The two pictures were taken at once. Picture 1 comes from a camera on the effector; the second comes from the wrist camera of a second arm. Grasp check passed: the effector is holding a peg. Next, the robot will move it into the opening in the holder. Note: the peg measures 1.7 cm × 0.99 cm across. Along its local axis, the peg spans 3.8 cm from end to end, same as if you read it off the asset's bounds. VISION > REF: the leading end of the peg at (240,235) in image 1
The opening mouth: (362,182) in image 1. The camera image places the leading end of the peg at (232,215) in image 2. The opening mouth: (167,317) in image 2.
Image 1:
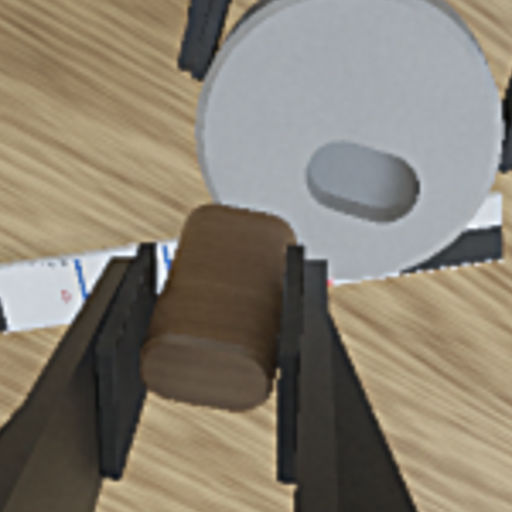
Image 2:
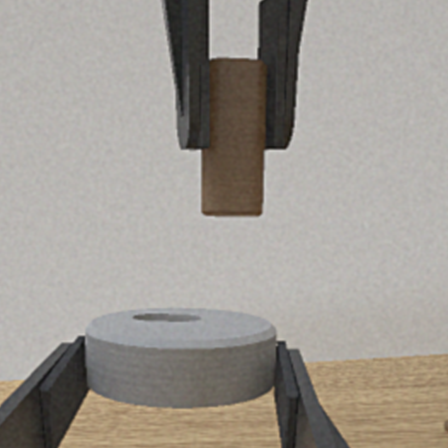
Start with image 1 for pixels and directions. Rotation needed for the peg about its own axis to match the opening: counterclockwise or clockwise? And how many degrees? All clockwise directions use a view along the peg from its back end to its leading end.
clockwise, 7°
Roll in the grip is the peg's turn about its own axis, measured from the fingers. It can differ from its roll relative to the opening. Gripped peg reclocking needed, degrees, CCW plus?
+9°
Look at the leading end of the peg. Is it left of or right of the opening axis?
left
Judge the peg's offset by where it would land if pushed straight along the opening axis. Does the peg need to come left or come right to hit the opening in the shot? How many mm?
Right, 17.7 mm
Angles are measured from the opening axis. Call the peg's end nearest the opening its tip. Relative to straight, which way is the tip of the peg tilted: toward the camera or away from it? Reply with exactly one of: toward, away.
toward
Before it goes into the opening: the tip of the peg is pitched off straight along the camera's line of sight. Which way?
Toward the lens
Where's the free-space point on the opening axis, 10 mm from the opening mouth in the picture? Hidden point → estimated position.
(362,202)
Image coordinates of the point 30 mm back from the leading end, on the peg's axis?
(213,341)
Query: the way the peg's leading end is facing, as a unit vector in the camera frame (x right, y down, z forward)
[0.09, -0.49, 0.86]
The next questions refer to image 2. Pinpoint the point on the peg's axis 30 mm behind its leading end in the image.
(234,97)
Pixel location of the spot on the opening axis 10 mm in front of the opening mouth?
(167,281)
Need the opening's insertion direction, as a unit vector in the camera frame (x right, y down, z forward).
[-0.02, 0.96, 0.28]
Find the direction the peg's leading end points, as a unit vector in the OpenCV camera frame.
[-0.01, 0.98, 0.18]
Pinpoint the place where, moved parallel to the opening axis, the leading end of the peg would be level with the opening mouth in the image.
(229,316)
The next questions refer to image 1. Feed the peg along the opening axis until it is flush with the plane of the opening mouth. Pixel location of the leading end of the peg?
(255,177)
